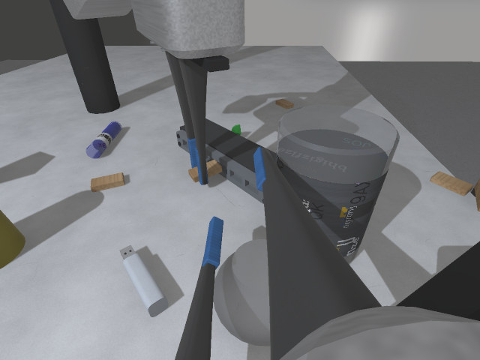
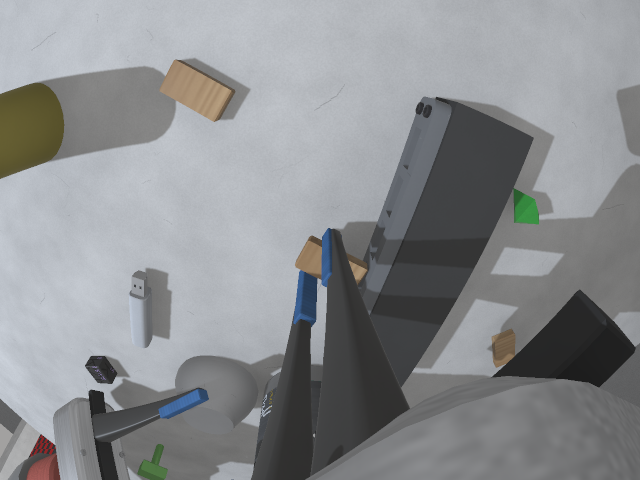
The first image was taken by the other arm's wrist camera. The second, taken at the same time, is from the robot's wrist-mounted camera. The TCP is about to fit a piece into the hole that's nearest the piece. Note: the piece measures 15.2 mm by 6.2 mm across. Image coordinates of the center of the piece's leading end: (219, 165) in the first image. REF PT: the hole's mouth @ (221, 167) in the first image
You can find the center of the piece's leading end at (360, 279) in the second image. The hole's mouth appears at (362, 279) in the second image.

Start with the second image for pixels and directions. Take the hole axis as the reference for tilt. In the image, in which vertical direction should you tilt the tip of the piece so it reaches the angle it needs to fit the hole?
Up
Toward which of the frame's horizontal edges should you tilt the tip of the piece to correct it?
Toward the top edge
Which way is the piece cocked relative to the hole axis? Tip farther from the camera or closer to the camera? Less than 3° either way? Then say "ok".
ok
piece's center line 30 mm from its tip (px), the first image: (191, 176)
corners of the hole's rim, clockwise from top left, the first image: (216, 160), (226, 167), (227, 174), (216, 167)
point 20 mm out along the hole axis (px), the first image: (205, 175)
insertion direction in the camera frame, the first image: [0.76, -0.39, 0.53]
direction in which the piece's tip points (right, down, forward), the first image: [0.87, -0.37, 0.32]
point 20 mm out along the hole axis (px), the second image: (321, 270)
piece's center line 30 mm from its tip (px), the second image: (302, 250)
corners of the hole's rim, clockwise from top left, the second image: (367, 259), (369, 269), (357, 298), (355, 288)
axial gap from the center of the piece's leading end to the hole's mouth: 1.8 mm
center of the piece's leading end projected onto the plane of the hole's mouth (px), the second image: (363, 280)
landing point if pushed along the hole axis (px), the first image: (220, 164)
